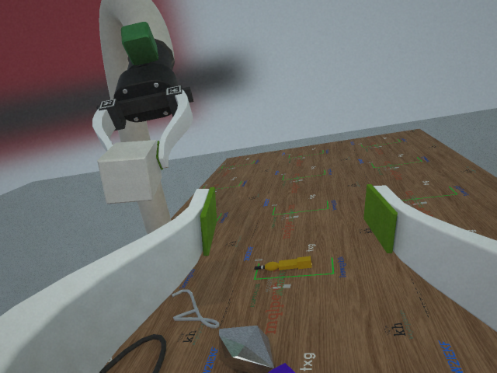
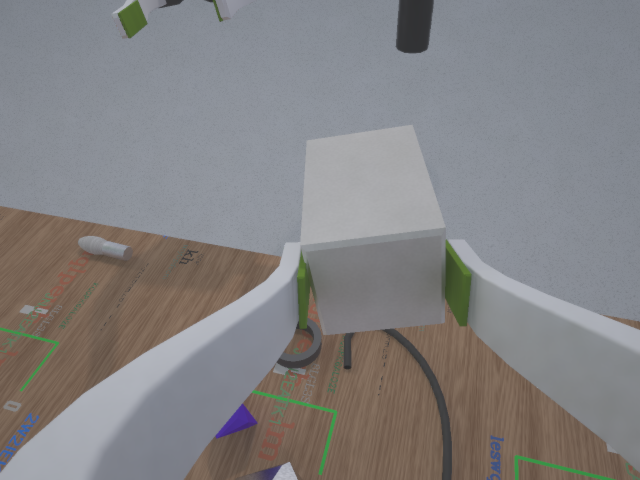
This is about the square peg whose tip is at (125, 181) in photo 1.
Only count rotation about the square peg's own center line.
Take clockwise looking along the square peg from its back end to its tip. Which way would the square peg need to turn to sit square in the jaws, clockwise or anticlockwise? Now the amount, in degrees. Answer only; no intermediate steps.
8° clockwise
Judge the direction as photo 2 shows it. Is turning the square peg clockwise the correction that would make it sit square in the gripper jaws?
Yes
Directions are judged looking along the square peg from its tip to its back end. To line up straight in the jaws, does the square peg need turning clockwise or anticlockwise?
Anticlockwise
